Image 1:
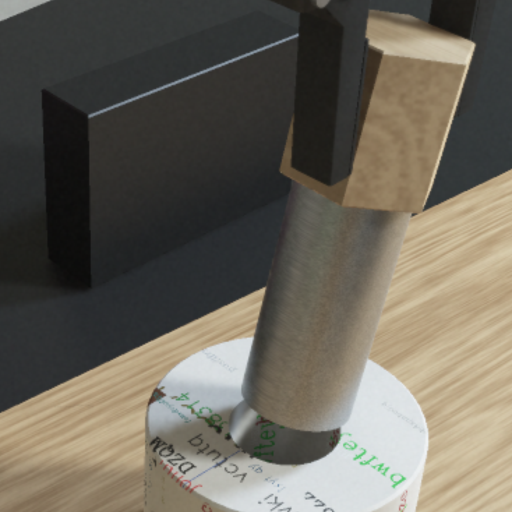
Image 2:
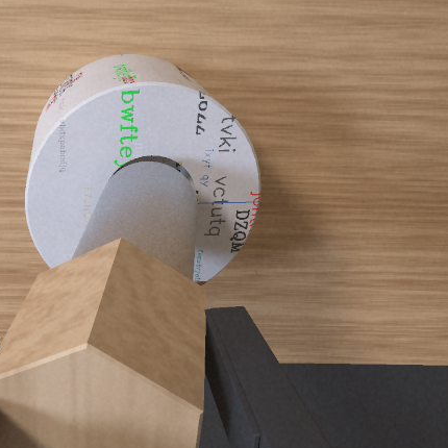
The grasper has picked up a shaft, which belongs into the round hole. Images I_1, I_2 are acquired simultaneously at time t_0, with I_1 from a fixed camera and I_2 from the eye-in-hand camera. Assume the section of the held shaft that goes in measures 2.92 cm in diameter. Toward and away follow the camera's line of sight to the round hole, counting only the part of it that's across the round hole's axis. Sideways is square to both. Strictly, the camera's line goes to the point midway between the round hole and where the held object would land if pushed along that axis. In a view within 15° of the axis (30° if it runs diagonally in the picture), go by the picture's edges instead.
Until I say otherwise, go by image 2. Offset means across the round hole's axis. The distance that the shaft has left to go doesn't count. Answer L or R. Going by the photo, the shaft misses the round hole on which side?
L
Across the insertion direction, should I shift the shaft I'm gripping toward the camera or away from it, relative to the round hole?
I should shift it away from the camera.
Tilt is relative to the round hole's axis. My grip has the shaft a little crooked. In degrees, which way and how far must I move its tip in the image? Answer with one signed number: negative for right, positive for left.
12.2°
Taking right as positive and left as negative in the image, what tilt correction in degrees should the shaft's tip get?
-12.2°
